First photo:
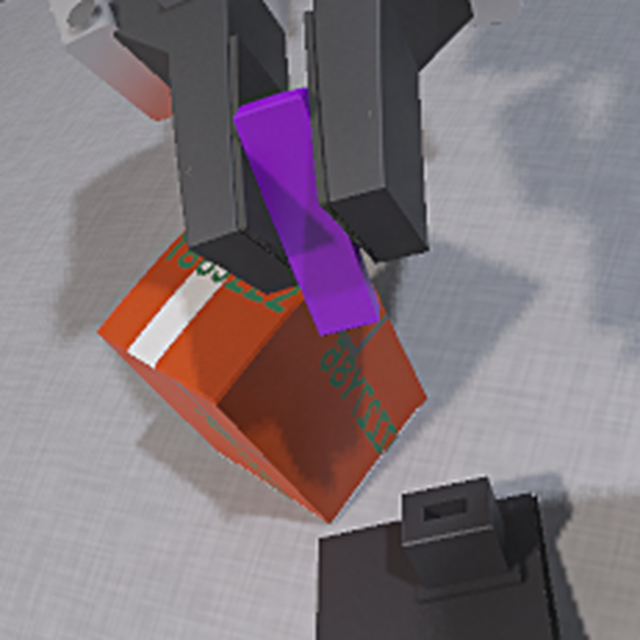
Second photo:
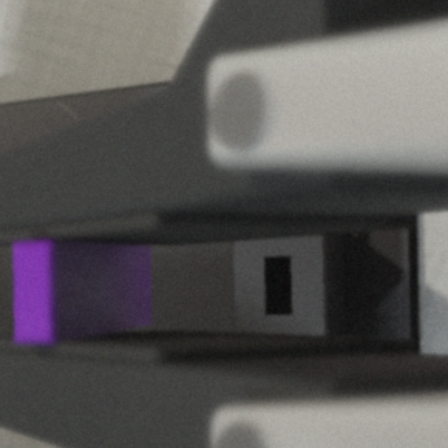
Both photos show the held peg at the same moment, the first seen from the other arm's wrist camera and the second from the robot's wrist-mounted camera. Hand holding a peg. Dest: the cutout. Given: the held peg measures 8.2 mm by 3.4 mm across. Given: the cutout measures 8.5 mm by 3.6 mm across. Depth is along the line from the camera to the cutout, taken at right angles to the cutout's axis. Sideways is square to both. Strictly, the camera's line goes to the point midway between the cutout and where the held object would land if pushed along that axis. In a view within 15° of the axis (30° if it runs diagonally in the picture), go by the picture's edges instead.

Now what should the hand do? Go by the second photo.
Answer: Swing the peg's tail end 3° left, pivoting on its tip. Move the peg 5 mm right. Then slide it straight in.
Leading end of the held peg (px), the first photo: x=351, y=322
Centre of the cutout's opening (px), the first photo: x=445, y=509
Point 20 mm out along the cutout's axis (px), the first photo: x=415, y=440
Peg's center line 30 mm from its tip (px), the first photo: x=279, y=129
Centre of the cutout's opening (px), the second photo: x=278, y=285
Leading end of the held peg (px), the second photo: x=136, y=285
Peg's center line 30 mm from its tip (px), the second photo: x=48, y=291
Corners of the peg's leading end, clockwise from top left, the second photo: x=119, y=247, x=152, y=246, x=153, y=324, x=121, y=324
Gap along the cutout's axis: 51 mm
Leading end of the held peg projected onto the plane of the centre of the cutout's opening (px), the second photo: x=241, y=283
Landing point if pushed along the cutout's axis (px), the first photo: x=443, y=530
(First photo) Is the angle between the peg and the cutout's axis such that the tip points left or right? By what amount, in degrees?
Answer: Left, 1°
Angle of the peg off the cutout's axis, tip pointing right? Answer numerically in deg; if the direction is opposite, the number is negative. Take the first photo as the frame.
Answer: -1
